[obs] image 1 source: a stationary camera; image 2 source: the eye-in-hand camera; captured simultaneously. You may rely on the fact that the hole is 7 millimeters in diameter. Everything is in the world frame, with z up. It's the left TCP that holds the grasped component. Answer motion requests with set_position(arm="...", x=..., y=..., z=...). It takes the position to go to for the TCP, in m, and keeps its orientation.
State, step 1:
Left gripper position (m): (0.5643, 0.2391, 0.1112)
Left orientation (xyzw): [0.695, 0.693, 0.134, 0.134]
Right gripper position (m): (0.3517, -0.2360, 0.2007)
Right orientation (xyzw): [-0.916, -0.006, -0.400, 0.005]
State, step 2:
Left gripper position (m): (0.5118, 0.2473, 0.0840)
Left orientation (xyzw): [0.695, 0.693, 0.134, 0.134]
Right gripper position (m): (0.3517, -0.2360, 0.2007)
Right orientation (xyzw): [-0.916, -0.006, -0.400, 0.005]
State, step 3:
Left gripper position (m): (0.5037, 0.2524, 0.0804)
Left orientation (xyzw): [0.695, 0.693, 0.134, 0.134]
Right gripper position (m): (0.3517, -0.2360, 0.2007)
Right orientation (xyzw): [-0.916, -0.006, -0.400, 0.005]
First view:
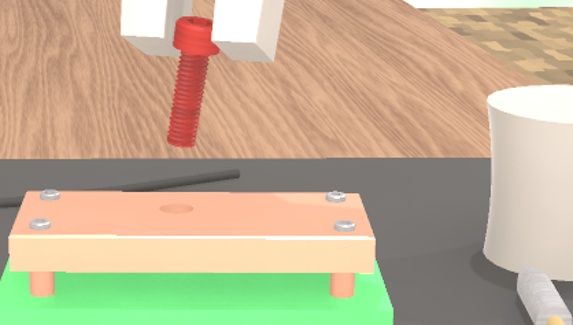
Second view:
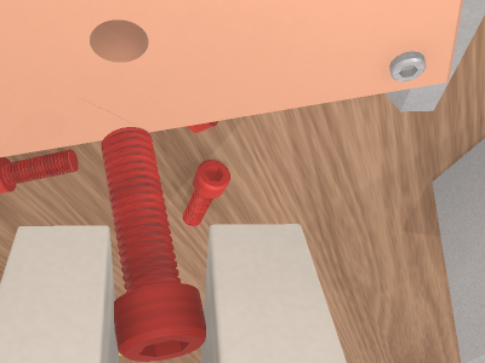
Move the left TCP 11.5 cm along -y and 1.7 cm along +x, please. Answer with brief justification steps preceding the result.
Now at (0.5037, 0.2524, 0.0804)
Move by (0.0170, -0.1150, 0.0000)
x: 0.5037 + 0.0170 = 0.5207
y: 0.2524 - 0.1150 = 0.1374
z: 0.0804 + 0.0000 = 0.0804
Final answer: set_position(arm="left", x=0.5207, y=0.1374, z=0.0804)
